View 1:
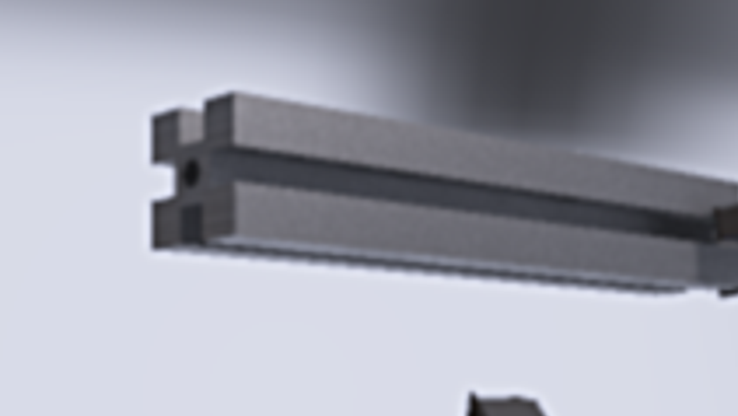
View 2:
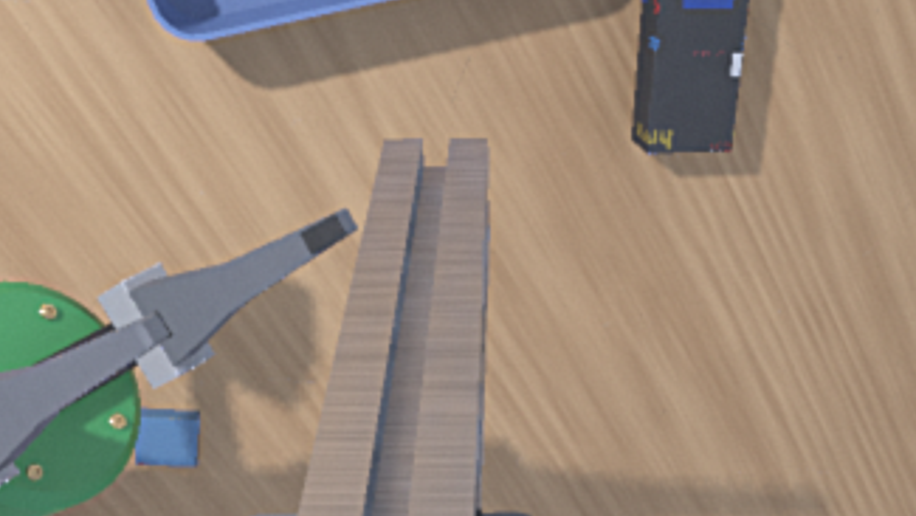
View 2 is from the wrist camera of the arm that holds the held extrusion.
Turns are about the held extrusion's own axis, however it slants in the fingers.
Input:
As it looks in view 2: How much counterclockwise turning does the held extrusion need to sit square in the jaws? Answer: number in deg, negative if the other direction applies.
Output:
-5
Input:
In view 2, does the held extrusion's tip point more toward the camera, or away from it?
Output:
away
